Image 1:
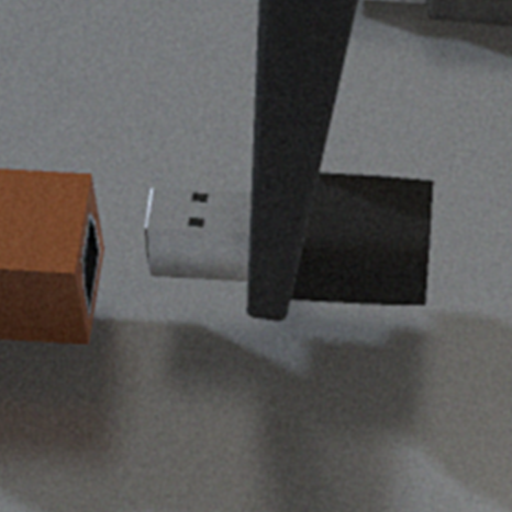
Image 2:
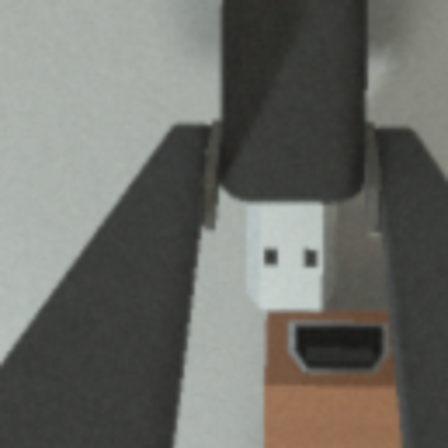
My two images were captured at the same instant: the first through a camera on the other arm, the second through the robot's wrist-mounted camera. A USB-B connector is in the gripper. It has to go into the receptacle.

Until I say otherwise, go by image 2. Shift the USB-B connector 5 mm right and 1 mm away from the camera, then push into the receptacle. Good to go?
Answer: Yes. It's already straight, so go ahead.
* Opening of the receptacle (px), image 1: (90, 260)
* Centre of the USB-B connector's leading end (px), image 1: (150, 228)
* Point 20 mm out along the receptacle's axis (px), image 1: (266, 270)
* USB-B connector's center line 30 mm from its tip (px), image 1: (413, 242)
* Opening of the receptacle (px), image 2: (339, 347)
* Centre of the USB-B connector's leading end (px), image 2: (290, 290)
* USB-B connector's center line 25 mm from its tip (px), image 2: (294, 43)
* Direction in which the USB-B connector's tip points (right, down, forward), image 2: [-0.01, 0.89, 0.45]
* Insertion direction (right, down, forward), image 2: [-0.01, 0.90, 0.44]
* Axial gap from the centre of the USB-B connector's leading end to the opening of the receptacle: 6 mm
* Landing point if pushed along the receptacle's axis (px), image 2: (289, 349)
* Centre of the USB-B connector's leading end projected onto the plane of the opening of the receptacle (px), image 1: (95, 224)
